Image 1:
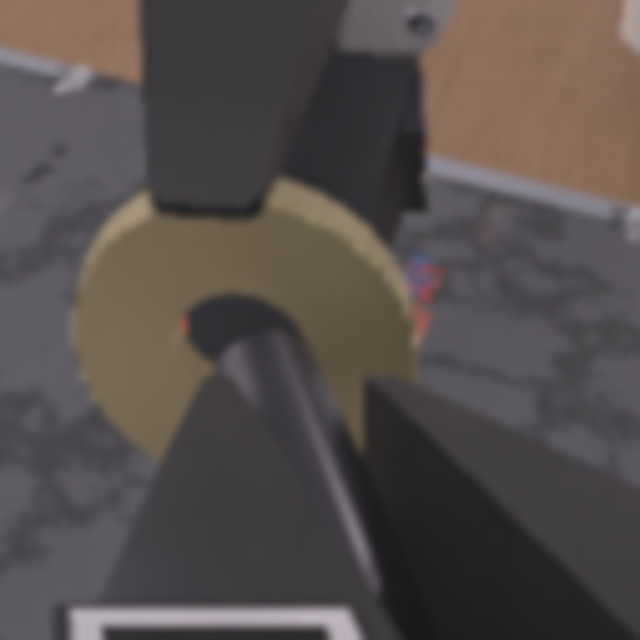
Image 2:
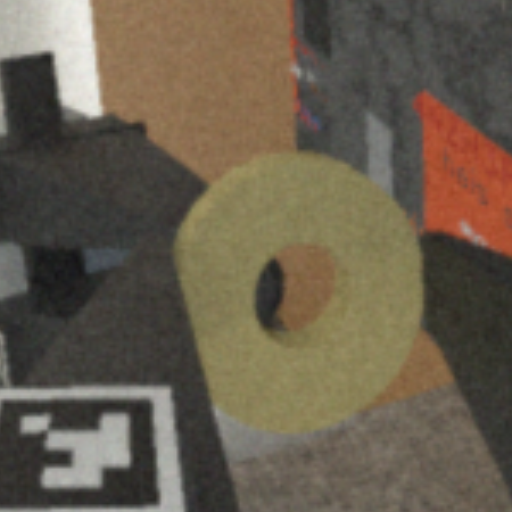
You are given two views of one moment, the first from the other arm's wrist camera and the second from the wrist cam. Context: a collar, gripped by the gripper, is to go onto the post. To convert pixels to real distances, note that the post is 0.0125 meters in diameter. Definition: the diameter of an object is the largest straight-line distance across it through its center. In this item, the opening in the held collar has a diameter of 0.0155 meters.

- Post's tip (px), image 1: (260, 365)
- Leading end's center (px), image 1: (240, 350)
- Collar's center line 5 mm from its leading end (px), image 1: (243, 322)
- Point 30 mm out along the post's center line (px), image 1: (195, 191)
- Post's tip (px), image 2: (249, 283)
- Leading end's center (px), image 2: (289, 280)
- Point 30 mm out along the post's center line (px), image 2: (294, 298)
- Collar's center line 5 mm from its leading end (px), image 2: (301, 294)
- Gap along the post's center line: 7.3 mm
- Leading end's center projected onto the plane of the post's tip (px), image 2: (278, 278)
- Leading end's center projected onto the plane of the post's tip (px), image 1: (258, 399)

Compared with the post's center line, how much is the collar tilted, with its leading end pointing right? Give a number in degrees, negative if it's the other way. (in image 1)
-17

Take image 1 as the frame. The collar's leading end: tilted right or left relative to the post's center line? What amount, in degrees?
Left, 17°

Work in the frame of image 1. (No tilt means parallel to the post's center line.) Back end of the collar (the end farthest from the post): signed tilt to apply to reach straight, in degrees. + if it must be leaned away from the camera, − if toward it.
-11°

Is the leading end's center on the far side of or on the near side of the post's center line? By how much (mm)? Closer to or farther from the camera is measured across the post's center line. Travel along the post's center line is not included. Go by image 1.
Far side, 4.6 mm

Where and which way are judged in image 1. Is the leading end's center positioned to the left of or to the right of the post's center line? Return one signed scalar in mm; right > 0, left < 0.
-1.6

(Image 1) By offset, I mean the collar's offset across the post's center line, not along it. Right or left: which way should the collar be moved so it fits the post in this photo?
right

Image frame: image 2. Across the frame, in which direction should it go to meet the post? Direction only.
left

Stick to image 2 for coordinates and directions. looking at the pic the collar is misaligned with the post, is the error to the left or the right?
to the right
